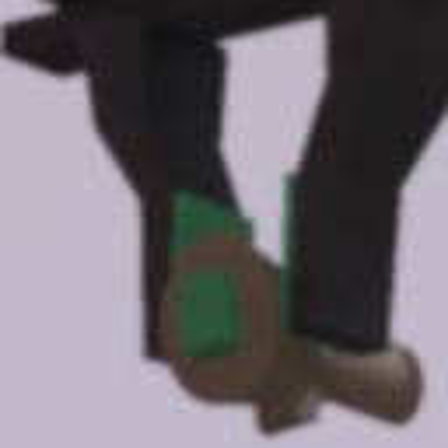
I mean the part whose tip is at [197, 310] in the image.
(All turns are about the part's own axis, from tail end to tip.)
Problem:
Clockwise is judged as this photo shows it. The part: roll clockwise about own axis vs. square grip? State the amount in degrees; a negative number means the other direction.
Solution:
-9.8
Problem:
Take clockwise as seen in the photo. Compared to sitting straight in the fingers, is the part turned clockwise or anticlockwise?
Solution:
anticlockwise
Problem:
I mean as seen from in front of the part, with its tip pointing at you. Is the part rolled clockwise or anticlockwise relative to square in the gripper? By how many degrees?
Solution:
9.8° anticlockwise
